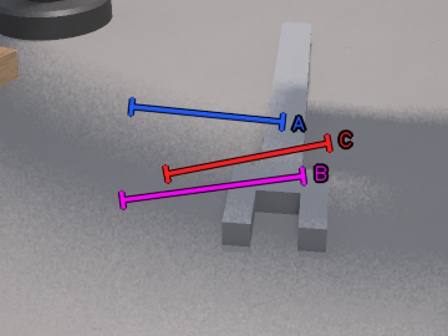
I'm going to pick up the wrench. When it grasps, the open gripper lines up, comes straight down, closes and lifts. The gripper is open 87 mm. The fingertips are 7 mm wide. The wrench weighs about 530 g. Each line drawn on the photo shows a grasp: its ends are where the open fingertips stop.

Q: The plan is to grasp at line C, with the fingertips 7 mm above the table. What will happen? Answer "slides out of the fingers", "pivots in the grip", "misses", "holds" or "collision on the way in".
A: pivots in the grip
